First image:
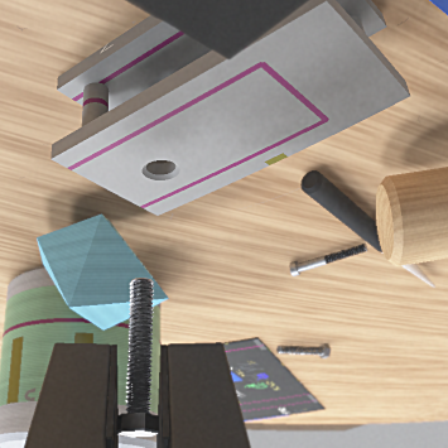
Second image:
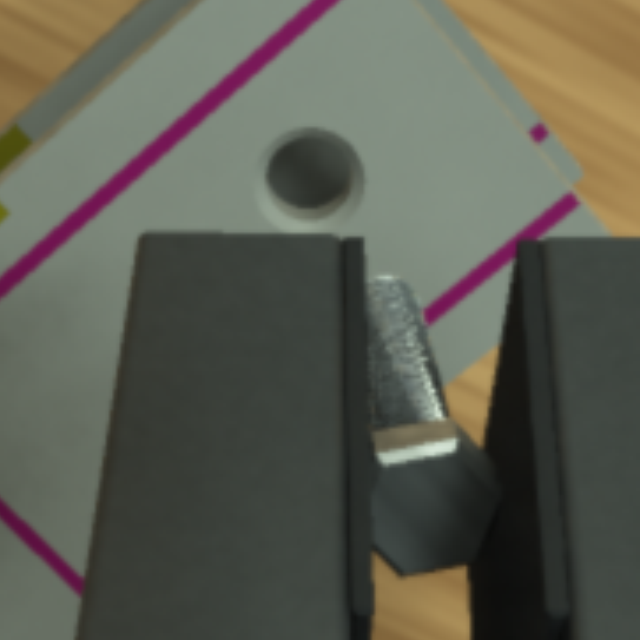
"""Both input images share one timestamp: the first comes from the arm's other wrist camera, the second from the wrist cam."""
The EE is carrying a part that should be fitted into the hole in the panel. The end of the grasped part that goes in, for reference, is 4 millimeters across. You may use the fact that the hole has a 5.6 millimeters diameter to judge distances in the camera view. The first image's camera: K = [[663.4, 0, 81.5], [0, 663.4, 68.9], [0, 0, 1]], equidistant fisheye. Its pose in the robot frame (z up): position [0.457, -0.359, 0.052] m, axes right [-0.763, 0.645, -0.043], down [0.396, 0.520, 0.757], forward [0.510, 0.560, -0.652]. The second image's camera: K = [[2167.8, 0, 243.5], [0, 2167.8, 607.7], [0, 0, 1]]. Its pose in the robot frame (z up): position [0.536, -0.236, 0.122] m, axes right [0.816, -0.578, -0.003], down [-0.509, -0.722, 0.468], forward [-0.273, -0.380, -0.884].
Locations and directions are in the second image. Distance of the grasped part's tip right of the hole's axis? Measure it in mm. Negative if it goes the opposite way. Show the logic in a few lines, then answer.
Tip at (384, 308), hole at (309, 182)
Gap along the axis ≈ 22.3 mm
Pushed straight in, it lands at (365, 186)
Its miss has a component of 55.9 px right
Scale that way ≈ 15.72 px/mm
Offset = 55.9 / 15.72 = 3.6 mm
Answer: 3.6

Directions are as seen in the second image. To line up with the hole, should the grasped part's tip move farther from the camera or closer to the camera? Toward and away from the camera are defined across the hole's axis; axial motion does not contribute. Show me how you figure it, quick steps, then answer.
The second image: tip at (384, 308), hole at (309, 182)
The first image: tip at (142, 281), hole at (161, 170)
Let g be the gap along the axis, d the offset away from the second image's camera, and s the offset to the right in the second image
s ≈ 3.6 mm
In the second image it looks 7.1 mm out along the axis: 0.29 g + 0.96 d - 0.04 s = 7.1
In the first image it looks 18.7 mm out along the axis: 0.85 g - 0.53 d + 0.06 s = 18.7
Solving: g = 22.3 mm, d = 0.8 mm
Answer: closer

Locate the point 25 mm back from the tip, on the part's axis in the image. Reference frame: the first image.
(137, 427)

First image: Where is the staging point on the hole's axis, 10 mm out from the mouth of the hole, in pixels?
(162, 218)

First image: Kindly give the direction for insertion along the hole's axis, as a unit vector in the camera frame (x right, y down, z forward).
[0.04, -0.76, 0.65]

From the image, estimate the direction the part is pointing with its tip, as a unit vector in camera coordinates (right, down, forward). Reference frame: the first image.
[0.06, -0.76, 0.65]

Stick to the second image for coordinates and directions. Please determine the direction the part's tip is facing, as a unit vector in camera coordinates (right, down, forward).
[-0.02, -0.47, 0.88]

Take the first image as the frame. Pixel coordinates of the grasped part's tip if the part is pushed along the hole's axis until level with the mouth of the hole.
(141, 170)
